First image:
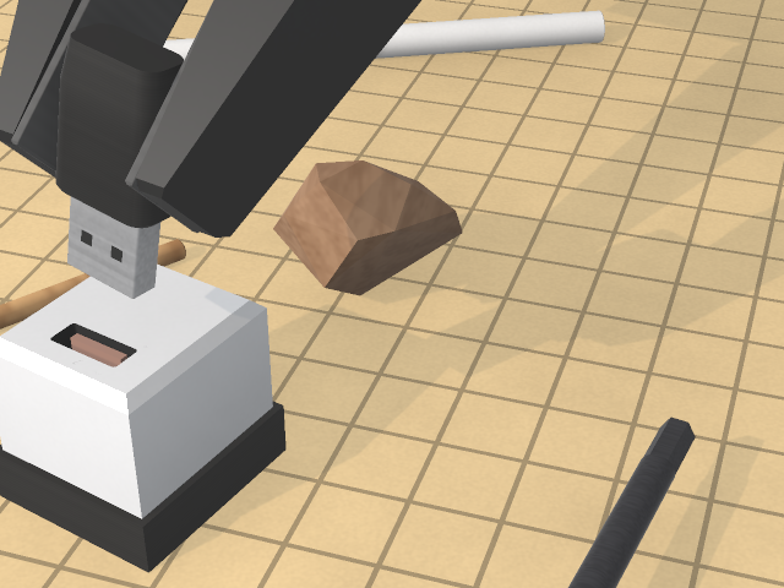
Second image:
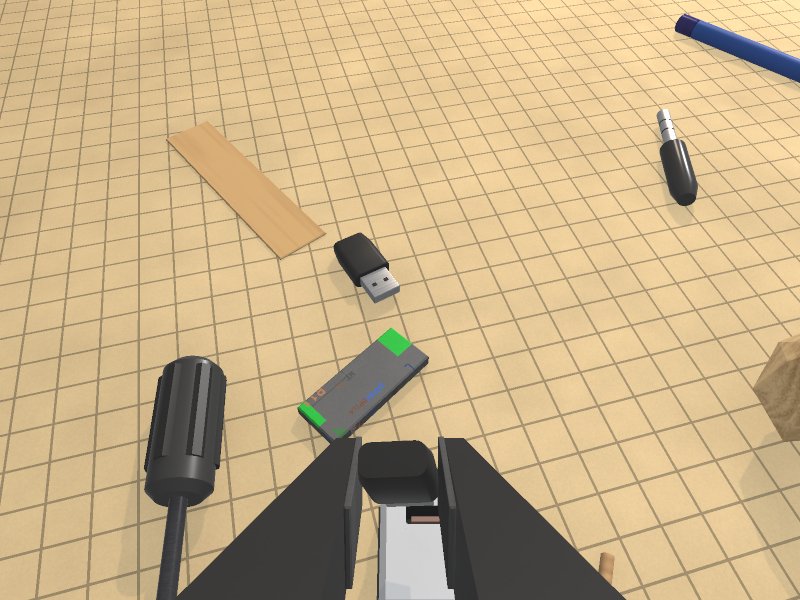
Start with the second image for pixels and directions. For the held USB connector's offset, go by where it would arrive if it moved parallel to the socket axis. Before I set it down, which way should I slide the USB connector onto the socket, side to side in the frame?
Right
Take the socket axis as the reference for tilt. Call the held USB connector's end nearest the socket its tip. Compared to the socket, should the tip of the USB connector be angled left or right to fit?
Left.
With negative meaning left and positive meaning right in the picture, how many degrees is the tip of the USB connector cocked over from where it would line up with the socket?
6.6°
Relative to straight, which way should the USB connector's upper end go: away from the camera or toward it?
Its upper end should go away from the camera.
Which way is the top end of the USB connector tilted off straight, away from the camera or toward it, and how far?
Toward the camera, 7.0 degrees
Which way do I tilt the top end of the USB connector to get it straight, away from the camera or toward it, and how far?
Away from the camera, 7.0 degrees
